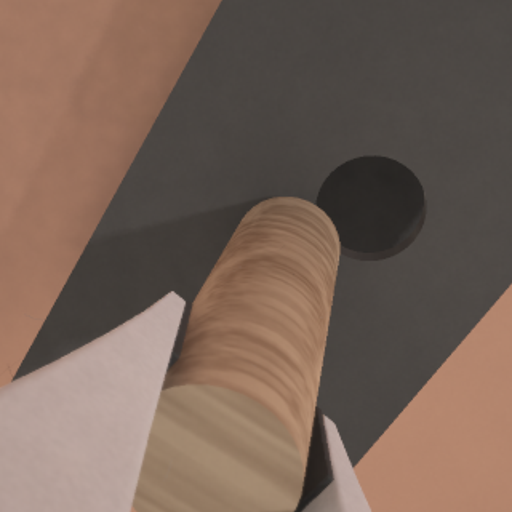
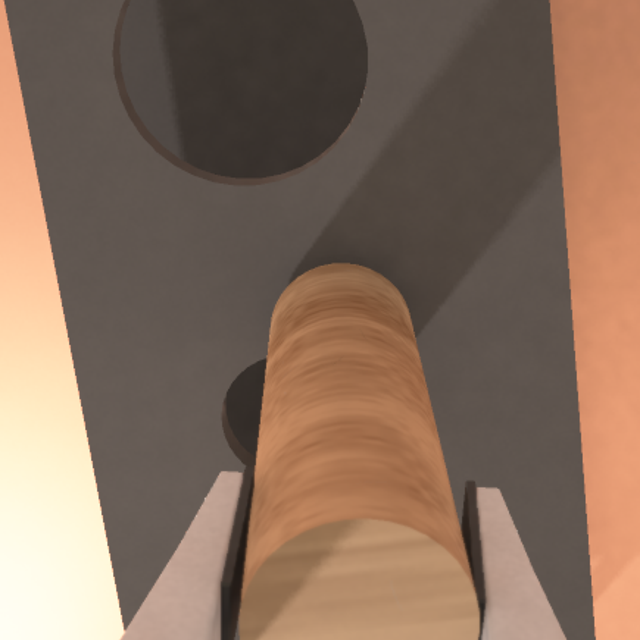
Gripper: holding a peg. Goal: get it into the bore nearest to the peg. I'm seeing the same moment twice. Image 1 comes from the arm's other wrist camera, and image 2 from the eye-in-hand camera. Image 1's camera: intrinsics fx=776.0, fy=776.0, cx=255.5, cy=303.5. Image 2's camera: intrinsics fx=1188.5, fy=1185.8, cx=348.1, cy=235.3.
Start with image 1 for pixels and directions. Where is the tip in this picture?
(286, 248)
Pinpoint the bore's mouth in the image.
(370, 209)
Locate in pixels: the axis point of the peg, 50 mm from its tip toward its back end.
(250, 349)
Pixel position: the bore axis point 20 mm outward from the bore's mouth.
(374, 242)
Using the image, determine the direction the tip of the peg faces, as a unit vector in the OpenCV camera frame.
[0.15, -0.38, 0.91]
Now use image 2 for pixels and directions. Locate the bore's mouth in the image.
(290, 419)
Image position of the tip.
(341, 330)
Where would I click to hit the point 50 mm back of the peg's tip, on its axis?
(349, 470)
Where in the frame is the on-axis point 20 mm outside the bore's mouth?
(279, 473)
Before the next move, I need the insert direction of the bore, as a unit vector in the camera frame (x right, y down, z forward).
[0.04, -0.27, 0.96]
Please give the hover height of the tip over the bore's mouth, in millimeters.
3.2 mm
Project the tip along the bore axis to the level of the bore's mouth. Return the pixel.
(341, 323)
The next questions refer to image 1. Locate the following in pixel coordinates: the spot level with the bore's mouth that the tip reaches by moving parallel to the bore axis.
(287, 243)
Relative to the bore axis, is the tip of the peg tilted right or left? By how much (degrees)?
Right, 3°
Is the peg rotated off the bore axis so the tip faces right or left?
Right
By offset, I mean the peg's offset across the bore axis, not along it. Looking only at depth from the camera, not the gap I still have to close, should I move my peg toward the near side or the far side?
Toward the near side.
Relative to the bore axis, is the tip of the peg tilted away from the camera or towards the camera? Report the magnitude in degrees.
Away, 2°
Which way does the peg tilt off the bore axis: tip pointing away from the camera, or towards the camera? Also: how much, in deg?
Away, 2°
